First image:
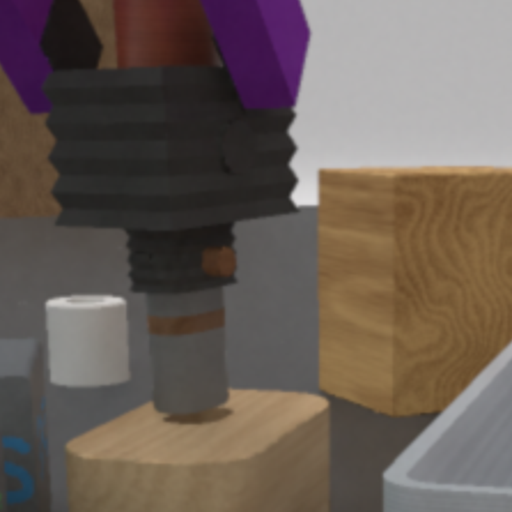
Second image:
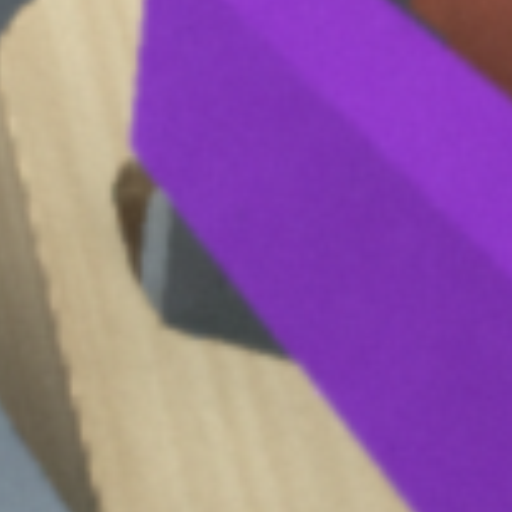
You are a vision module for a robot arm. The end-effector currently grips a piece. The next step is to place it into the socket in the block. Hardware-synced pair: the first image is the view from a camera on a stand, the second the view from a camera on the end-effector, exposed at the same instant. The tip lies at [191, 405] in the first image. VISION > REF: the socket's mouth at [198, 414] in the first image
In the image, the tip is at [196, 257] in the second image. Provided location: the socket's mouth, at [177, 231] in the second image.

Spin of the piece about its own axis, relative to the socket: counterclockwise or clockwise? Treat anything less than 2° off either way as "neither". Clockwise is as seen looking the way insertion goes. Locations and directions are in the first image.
clockwise
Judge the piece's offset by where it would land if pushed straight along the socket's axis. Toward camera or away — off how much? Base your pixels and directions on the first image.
3.0 mm toward the camera.
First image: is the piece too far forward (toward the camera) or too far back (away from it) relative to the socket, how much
too far forward, 3.0 mm
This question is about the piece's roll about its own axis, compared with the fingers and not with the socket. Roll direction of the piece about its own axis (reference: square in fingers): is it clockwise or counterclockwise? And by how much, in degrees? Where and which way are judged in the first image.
20° clockwise
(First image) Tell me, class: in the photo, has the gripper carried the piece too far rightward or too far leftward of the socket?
It has carried it too far leftward.
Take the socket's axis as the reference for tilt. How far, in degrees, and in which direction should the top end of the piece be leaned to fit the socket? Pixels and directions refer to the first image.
2° to the right
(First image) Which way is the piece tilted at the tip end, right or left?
Right
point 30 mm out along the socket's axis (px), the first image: [193, 252]
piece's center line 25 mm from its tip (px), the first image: [183, 268]
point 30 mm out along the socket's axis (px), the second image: [313, 126]
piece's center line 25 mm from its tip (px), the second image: [307, 182]
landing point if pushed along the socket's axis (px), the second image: [186, 264]
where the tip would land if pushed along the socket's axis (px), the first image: [192, 418]
